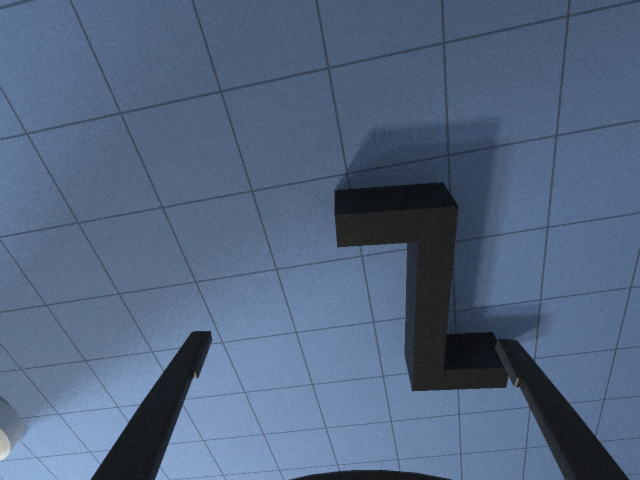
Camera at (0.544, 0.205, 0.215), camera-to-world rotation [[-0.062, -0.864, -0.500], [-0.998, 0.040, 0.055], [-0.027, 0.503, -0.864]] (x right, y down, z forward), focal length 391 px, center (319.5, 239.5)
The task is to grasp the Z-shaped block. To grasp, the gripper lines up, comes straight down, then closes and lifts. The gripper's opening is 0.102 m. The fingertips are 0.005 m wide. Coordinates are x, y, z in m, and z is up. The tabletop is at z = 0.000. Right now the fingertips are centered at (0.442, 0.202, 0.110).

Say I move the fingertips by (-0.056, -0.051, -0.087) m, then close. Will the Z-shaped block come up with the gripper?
Yes

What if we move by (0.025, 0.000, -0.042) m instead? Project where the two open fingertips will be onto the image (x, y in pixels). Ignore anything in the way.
(226, 219) and (469, 224)

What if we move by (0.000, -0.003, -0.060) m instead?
(250, 247) and (457, 252)
